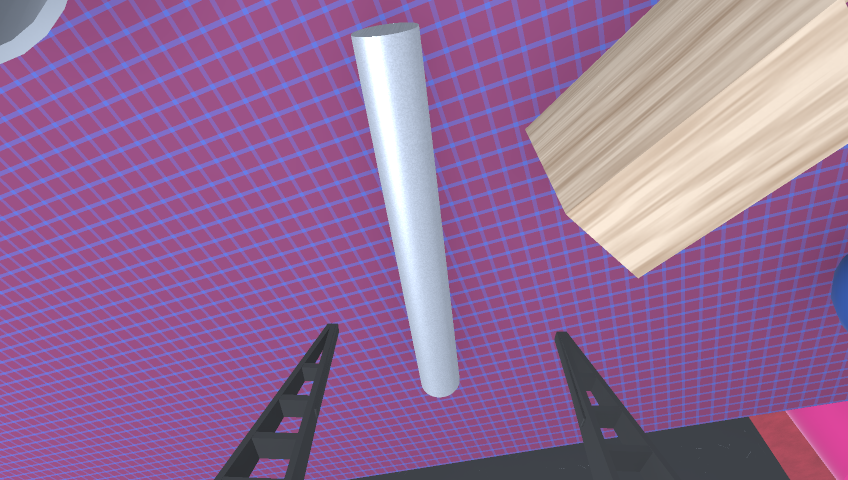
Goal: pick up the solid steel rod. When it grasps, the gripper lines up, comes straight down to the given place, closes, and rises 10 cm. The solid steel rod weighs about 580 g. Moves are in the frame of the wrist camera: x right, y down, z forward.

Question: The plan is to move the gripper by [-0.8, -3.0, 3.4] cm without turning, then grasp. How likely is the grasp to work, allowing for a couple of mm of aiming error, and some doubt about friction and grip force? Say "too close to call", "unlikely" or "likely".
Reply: likely

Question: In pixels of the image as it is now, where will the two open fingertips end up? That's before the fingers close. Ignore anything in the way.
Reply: [337, 247] and [515, 254]

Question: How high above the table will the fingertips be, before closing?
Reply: 0.9 cm

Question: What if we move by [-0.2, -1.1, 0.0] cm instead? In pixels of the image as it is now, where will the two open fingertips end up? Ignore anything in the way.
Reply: [332, 298] and [549, 305]

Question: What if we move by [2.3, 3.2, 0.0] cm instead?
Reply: [400, 411] and [616, 419]

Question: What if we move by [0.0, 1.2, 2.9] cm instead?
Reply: [352, 341] and [534, 347]

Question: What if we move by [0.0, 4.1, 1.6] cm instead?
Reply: [346, 418] and [543, 425]

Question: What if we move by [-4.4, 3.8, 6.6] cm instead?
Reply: [282, 372] and [434, 377]

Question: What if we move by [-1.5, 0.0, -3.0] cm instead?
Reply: [269, 348] and [536, 357]

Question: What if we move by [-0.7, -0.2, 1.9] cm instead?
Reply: [332, 313] and [525, 320]

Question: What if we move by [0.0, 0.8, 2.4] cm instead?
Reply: [349, 334] and [537, 341]
